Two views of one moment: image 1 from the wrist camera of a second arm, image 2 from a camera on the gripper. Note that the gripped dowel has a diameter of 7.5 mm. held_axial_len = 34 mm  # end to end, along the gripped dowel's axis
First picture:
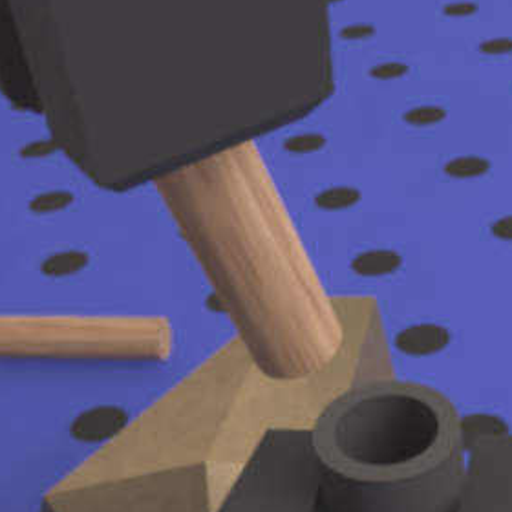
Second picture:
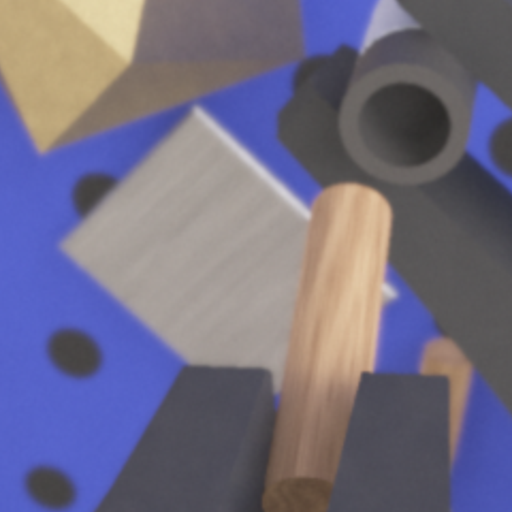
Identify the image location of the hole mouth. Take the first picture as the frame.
(386, 428)
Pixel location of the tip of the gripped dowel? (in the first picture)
(297, 343)
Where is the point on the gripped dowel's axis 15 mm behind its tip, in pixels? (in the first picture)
(228, 210)
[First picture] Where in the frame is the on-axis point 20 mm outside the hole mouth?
(359, 230)
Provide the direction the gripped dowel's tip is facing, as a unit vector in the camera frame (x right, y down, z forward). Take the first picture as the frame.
[0.28, 0.61, 0.74]
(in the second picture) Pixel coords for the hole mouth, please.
(404, 125)
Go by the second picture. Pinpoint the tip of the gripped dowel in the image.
(350, 214)
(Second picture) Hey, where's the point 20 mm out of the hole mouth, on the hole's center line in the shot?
(378, 224)
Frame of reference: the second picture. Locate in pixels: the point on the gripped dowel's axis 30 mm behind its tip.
(315, 466)
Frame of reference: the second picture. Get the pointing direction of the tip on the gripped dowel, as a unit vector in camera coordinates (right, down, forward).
[0.13, -0.72, 0.68]
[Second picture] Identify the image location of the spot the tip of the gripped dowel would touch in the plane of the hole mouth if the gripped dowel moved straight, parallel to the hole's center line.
(363, 170)
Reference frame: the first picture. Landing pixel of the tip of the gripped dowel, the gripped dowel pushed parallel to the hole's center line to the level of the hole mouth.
(312, 428)
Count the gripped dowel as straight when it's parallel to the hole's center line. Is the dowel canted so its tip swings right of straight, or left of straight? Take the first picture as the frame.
Right
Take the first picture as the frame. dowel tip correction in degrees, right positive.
-12
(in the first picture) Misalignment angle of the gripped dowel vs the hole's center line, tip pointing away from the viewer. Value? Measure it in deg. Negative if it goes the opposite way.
+8
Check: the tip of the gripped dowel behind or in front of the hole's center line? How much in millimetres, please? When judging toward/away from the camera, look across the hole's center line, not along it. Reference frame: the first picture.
behind, 2 mm
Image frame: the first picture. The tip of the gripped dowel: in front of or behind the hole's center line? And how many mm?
behind, 2 mm
